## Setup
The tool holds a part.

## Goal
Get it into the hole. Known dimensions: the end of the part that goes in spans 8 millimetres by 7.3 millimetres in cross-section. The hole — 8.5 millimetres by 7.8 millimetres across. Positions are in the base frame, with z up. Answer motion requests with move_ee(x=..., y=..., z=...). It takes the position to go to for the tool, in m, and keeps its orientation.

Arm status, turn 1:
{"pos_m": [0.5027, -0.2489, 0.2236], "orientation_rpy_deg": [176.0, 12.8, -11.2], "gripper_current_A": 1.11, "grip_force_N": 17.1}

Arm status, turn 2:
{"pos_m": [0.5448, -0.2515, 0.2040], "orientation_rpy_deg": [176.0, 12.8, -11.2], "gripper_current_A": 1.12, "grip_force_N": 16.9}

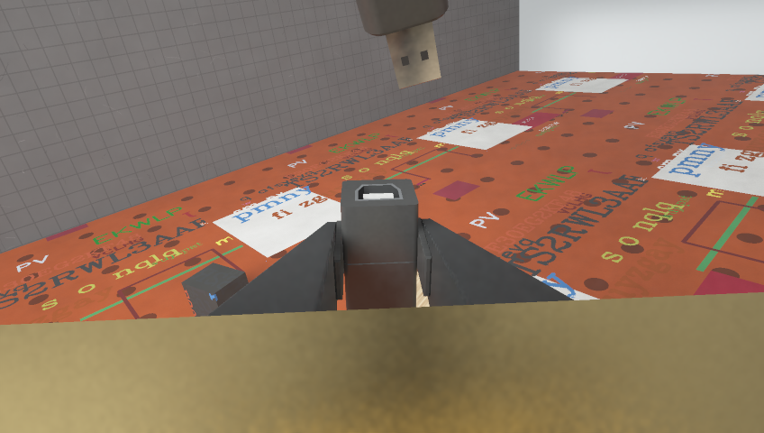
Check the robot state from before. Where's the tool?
[0.5448, -0.2515, 0.2040]
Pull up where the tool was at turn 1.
[0.5027, -0.2489, 0.2236]
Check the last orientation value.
[176.0, 12.8, -11.2]
